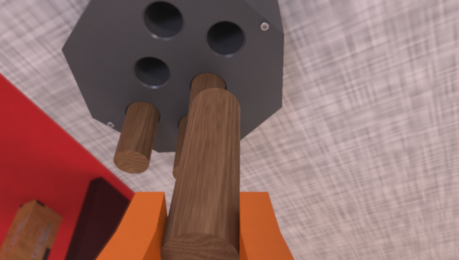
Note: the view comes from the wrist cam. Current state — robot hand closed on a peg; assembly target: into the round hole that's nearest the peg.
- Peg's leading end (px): [215, 109]
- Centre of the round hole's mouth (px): [225, 39]
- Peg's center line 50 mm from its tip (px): [208, 177]
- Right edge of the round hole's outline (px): [244, 40]
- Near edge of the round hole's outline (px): [226, 22]
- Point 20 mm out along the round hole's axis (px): [225, 57]
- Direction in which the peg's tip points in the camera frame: [0.02, -0.59, 0.81]
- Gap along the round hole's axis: 76.3 mm
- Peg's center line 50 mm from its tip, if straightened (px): [212, 193]
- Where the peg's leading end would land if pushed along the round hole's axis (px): [219, 29]
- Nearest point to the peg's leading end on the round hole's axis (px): [223, 121]

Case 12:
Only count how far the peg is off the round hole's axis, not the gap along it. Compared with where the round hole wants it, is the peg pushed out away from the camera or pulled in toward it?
Pulled in

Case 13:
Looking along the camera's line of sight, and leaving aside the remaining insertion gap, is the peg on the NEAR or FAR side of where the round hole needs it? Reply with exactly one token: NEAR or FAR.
NEAR

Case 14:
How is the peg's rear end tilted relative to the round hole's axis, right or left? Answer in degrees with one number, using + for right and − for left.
-2

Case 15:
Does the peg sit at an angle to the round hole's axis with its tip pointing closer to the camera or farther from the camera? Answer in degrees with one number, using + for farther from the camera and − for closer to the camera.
10

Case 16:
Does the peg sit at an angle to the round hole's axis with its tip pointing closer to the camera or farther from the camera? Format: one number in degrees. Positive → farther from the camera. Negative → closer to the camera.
10
